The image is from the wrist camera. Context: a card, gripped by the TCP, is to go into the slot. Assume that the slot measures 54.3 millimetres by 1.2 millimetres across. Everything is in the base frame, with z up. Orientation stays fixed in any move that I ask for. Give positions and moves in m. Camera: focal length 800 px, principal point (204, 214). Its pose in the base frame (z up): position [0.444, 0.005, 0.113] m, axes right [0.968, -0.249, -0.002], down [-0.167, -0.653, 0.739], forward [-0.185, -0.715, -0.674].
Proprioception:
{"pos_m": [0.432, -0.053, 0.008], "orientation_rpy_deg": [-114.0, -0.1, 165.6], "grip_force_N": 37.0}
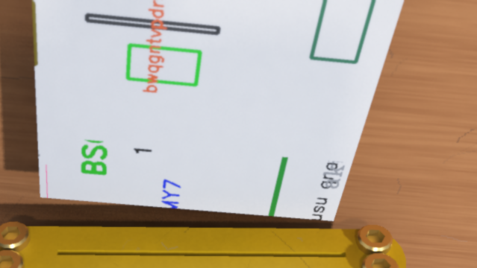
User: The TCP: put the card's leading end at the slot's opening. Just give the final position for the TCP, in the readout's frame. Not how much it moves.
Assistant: [0.432, -0.062, 0.012]
